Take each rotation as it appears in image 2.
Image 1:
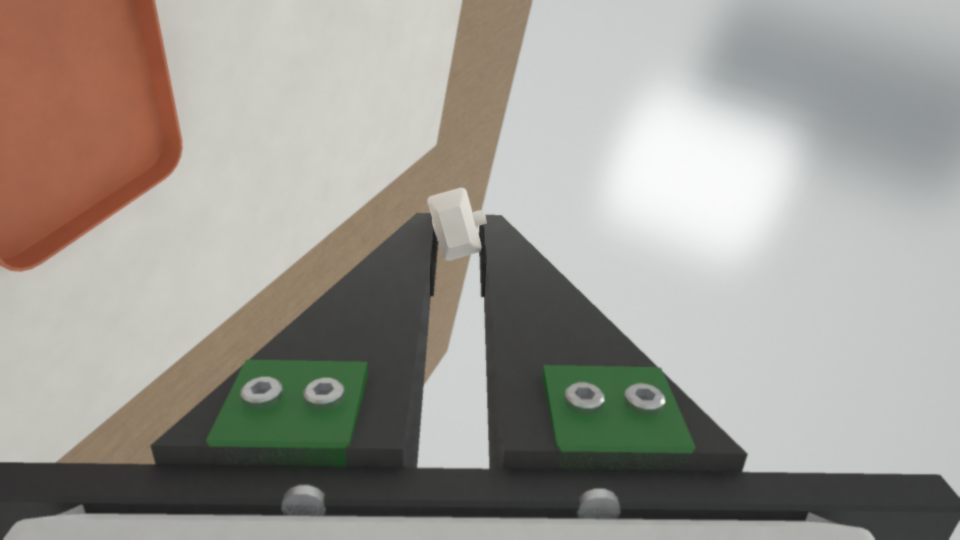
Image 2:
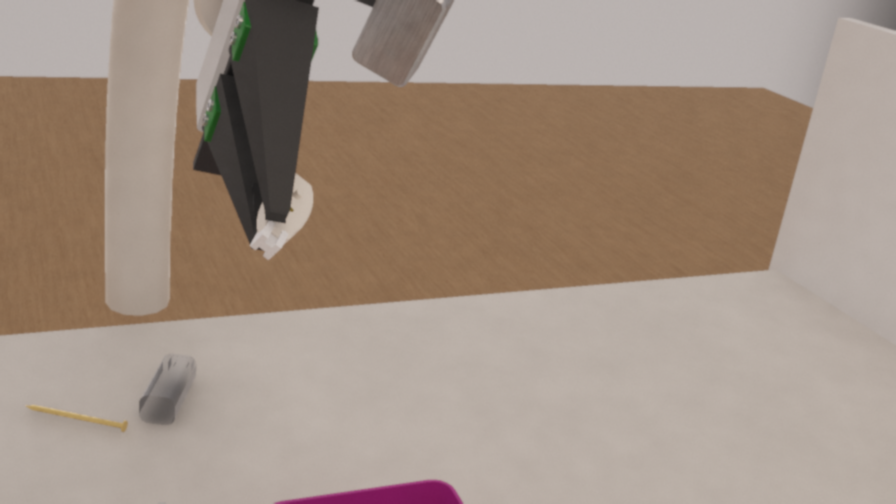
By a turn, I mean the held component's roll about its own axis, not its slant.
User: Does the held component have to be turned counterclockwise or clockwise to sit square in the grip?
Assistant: Counterclockwise

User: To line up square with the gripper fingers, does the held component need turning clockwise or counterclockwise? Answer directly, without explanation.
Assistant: Counterclockwise
